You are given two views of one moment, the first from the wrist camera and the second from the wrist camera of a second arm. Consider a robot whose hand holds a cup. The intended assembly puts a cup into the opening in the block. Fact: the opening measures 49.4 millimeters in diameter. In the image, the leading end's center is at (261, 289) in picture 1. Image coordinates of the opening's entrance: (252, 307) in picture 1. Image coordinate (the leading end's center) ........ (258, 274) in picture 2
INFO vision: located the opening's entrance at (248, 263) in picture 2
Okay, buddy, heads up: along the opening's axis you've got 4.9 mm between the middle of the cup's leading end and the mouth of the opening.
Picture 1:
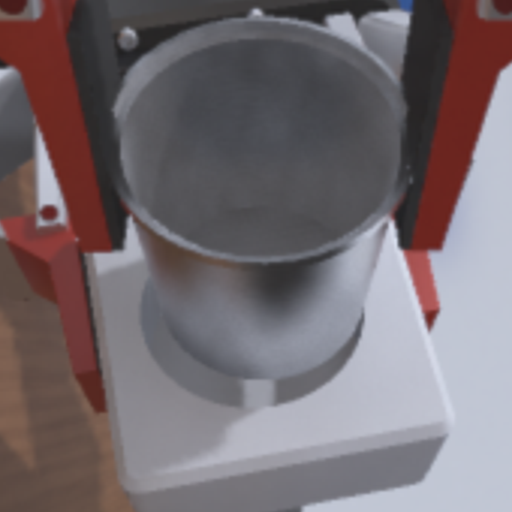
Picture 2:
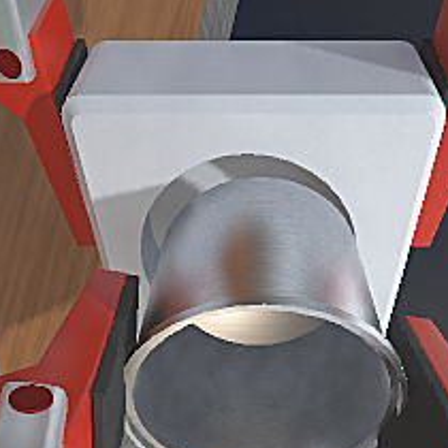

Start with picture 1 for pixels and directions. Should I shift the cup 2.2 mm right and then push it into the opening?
Not yet. That move goes the wrong way. Shift the cup 2.2 mm left. Then slide it straight in.
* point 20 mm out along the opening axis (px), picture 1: (249, 245)
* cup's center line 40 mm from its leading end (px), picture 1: (260, 133)
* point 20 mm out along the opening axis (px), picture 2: (248, 322)
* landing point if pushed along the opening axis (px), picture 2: (258, 260)
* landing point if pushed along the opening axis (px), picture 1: (262, 302)
